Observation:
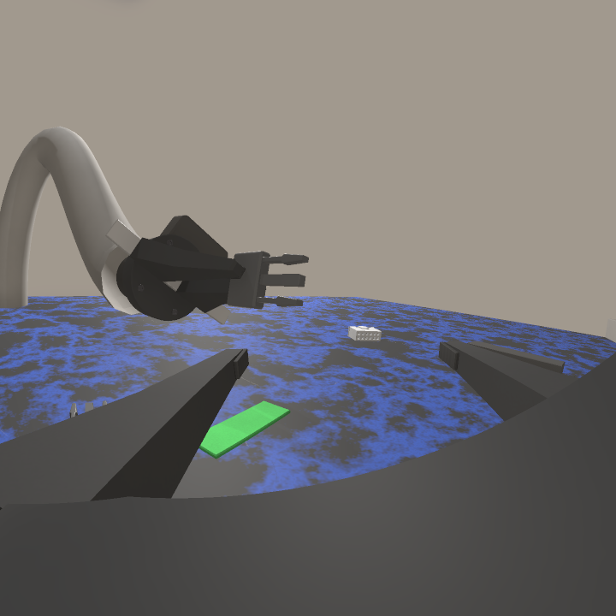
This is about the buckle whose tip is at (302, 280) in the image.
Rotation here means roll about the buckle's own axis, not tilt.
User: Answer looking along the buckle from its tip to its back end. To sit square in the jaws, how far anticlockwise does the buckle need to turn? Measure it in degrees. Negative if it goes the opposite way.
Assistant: -24
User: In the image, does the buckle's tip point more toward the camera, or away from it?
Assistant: Toward
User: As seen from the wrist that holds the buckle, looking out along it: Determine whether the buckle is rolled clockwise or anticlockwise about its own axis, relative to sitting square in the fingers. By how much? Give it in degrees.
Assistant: Clockwise, 24°
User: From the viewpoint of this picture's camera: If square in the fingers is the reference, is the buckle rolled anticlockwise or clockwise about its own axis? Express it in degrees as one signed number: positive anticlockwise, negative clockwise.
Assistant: +24
